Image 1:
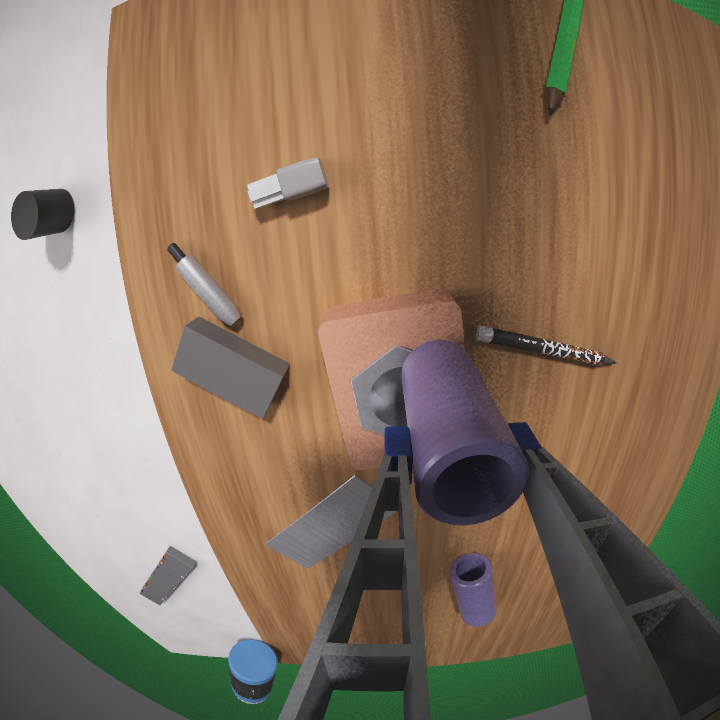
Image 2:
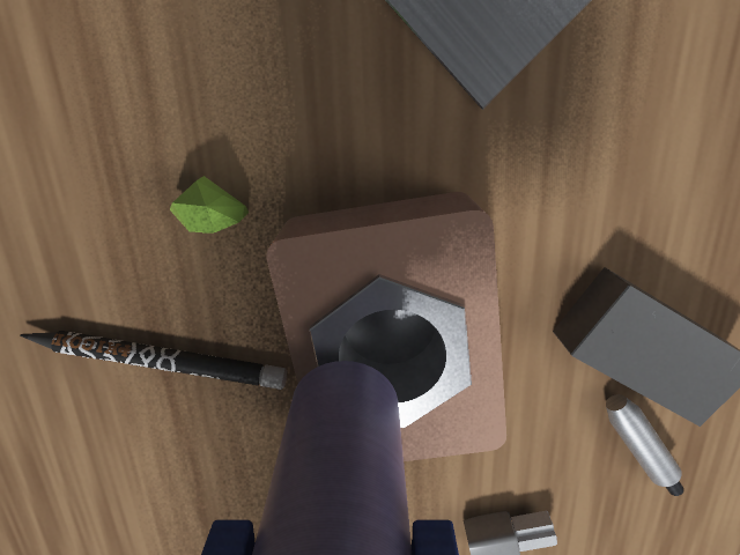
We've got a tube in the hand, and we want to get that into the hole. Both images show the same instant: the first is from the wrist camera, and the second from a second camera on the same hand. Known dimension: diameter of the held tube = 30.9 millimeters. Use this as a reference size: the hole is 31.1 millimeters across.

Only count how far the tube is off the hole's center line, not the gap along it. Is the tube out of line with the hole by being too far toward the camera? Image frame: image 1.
Yes
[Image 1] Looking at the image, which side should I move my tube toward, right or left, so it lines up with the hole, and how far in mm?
Left, 16.5 mm
